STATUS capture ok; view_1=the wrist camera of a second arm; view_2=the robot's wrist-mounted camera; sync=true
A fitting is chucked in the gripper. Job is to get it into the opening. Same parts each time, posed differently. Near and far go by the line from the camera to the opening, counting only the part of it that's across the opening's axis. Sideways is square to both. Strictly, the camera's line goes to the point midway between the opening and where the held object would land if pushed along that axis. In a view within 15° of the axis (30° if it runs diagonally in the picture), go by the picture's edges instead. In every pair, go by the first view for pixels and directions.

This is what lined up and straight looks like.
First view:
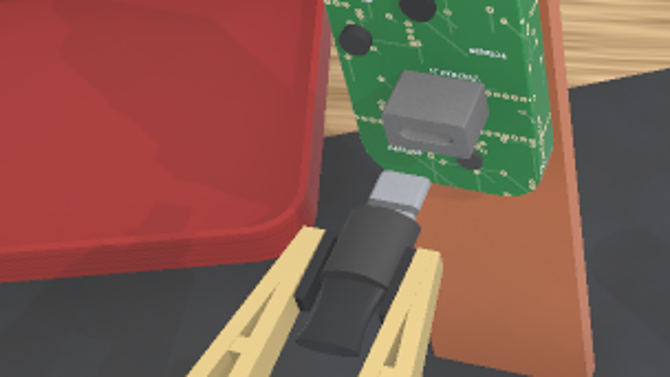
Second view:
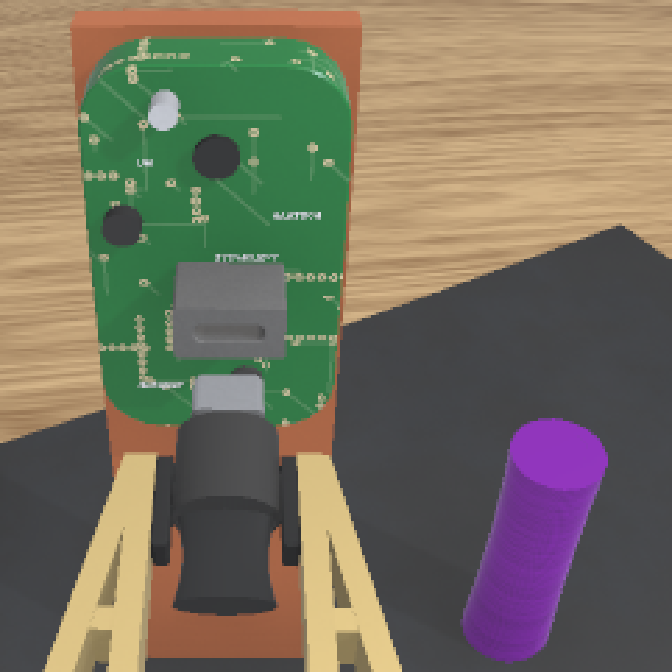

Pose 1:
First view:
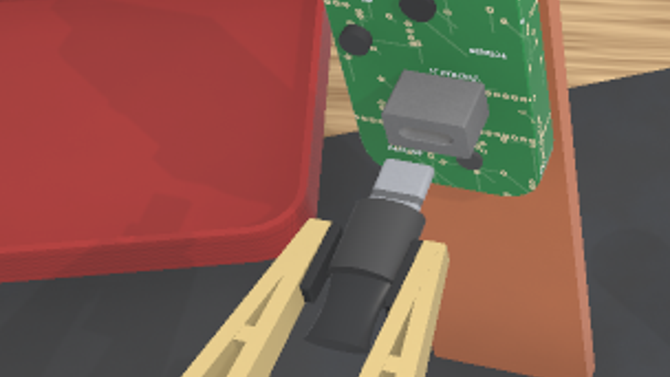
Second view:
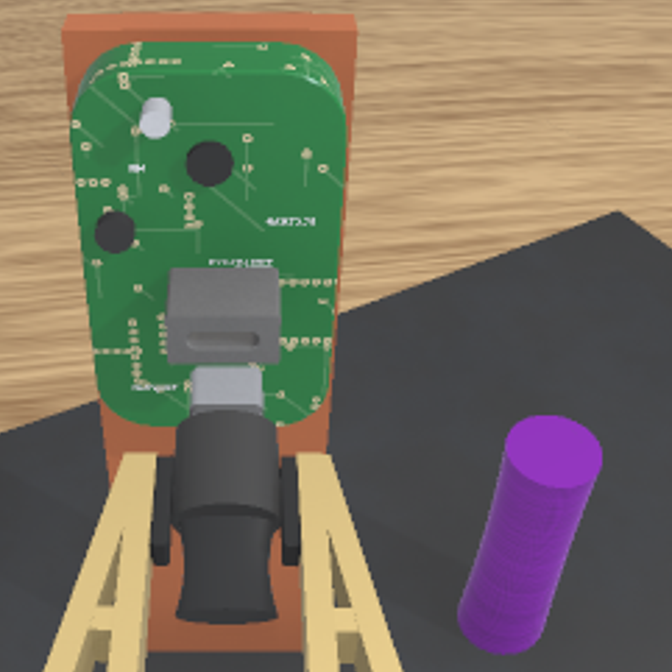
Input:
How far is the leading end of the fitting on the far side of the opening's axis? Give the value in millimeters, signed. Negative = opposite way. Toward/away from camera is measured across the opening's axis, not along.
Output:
-2.6
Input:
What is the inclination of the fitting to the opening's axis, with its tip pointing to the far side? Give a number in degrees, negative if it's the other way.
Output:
-4
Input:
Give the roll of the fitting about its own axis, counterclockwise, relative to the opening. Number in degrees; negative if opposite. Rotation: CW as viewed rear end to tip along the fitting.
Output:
-1
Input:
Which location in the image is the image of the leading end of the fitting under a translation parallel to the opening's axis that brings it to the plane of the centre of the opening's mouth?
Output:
(427, 128)
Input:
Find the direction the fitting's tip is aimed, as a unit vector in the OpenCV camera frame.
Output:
[0.22, -0.80, 0.56]

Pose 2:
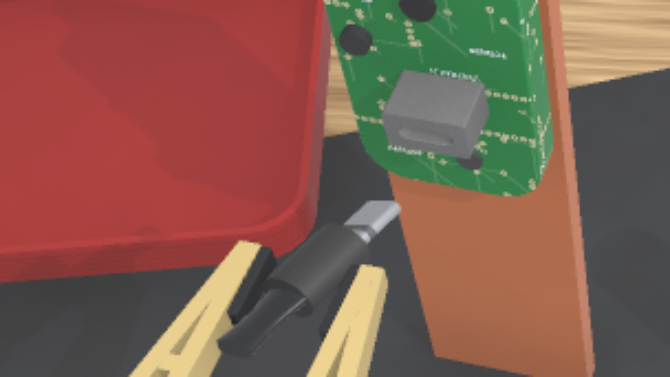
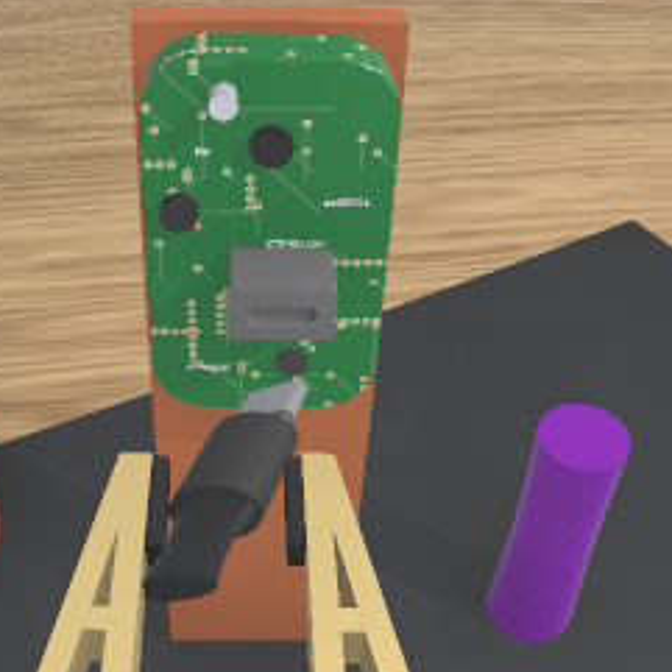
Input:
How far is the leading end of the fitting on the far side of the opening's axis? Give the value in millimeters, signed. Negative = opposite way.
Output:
-0.4
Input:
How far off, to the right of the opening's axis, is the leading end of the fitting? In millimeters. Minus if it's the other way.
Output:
-1.6
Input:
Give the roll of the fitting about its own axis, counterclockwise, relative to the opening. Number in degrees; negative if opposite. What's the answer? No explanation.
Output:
31
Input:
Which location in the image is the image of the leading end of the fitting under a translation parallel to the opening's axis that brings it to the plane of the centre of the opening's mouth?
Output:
(419, 131)
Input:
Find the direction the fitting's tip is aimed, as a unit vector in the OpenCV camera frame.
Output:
[0.54, -0.60, 0.59]

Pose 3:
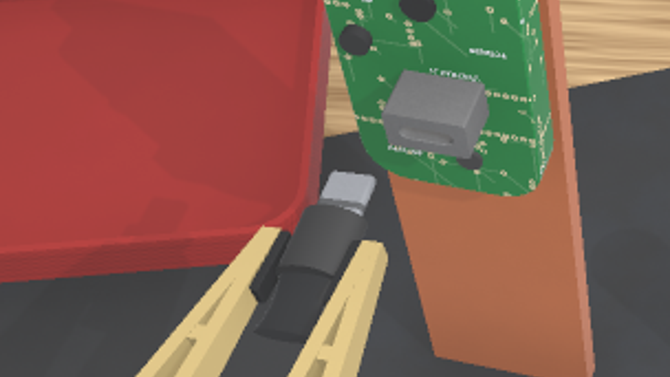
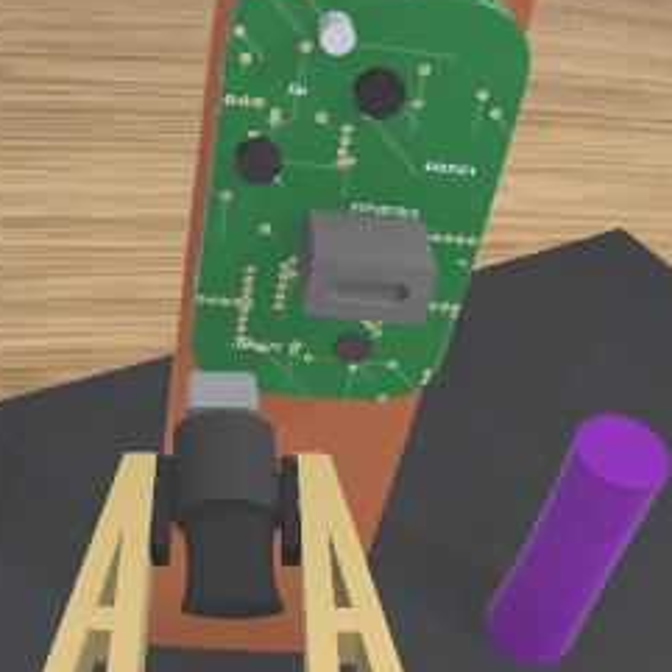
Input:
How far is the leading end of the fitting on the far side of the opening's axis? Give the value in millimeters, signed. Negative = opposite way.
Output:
24.9
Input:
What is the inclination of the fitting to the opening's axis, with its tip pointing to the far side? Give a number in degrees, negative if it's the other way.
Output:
0
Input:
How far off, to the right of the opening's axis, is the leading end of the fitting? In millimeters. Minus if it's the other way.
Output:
-10.0
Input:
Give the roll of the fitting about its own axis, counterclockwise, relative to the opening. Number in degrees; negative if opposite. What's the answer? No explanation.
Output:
3
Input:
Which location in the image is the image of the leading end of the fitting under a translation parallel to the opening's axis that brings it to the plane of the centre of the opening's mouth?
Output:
(354, 175)
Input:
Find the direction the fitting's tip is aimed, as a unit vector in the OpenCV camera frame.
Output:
[0.20, -0.76, 0.61]
